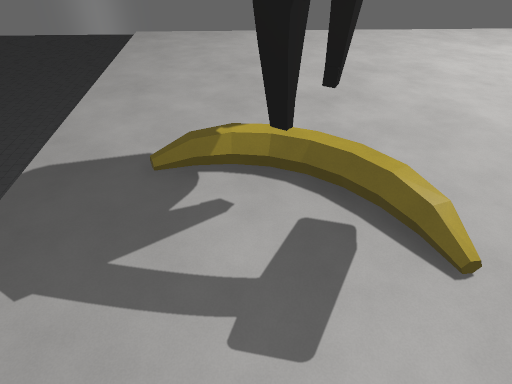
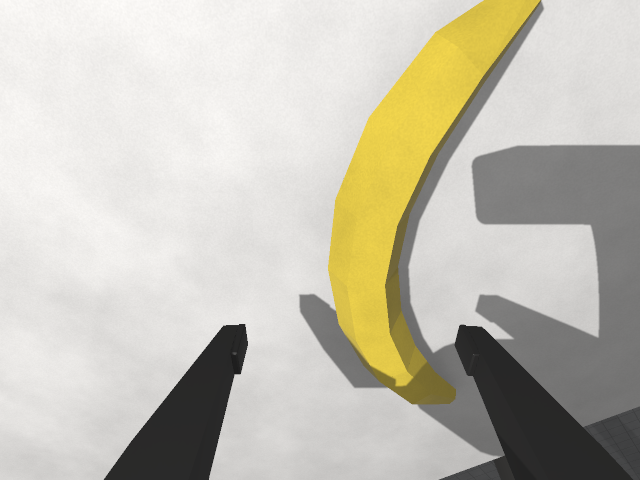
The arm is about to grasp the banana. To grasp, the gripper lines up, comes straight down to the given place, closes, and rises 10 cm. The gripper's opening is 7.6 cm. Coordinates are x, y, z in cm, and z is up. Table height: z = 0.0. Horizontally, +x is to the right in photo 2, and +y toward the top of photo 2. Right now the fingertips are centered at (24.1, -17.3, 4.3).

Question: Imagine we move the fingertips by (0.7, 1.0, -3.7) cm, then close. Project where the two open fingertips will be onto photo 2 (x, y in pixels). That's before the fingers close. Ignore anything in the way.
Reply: (277, 256) and (450, 256)

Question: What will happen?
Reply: It's held firmly, and lifts cleanly.
